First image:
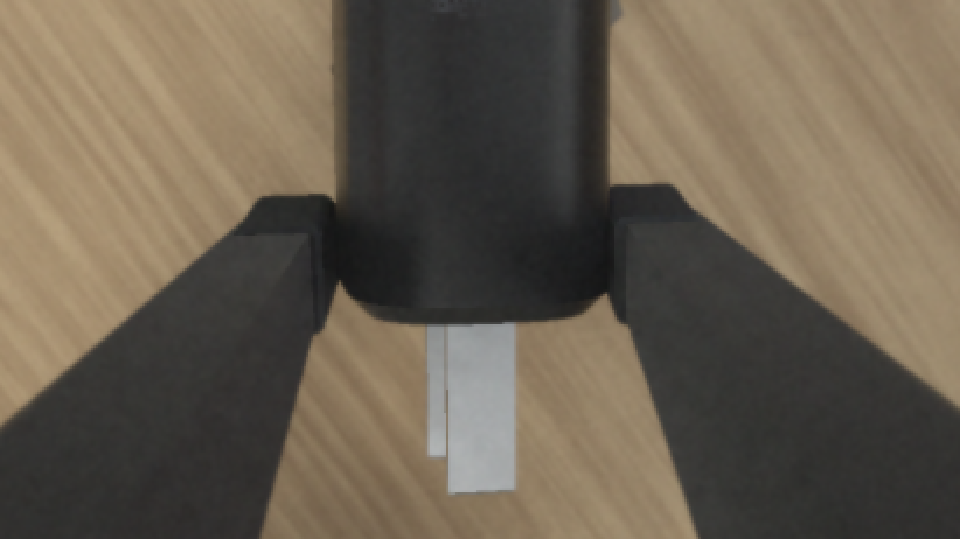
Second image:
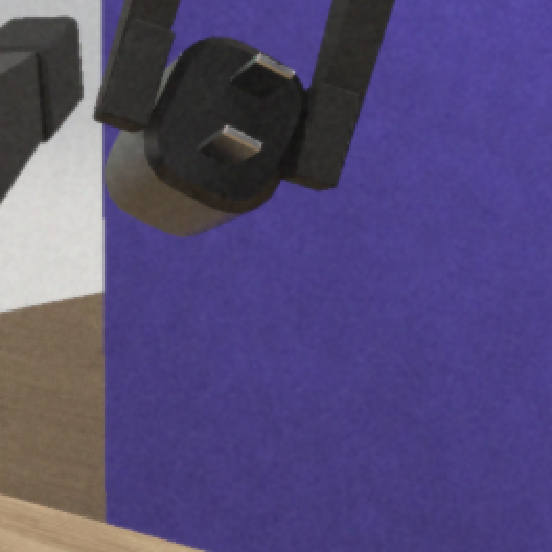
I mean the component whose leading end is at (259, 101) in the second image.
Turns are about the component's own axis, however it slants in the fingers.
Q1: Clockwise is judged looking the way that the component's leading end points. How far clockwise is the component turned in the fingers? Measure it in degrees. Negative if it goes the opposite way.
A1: -10
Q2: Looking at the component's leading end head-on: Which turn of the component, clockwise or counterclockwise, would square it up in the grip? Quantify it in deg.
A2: Counterclockwise, 10°
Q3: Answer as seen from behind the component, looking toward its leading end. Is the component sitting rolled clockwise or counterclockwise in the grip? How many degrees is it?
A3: Counterclockwise, 10°
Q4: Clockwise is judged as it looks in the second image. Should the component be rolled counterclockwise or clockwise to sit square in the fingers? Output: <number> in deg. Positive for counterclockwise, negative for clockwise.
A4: 10
